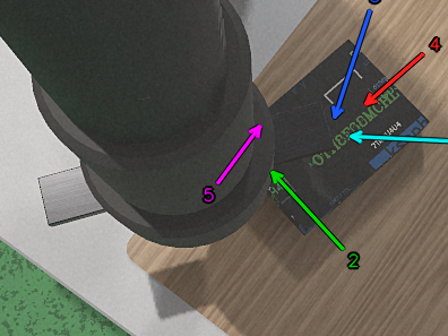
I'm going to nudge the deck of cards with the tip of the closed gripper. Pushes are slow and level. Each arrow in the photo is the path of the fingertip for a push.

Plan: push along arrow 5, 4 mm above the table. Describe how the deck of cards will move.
It slides, and turns clockwise by about 25° (seen from above).
